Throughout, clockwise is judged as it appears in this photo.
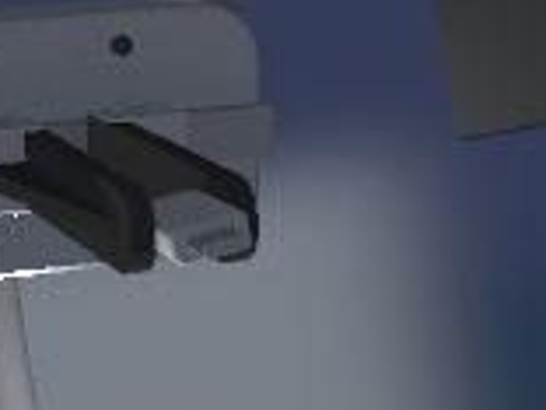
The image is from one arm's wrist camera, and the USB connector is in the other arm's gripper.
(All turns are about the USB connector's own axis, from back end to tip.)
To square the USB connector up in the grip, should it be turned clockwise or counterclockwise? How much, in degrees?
clockwise, 10 degrees
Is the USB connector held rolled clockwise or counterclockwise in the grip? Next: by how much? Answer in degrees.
counterclockwise, 10 degrees
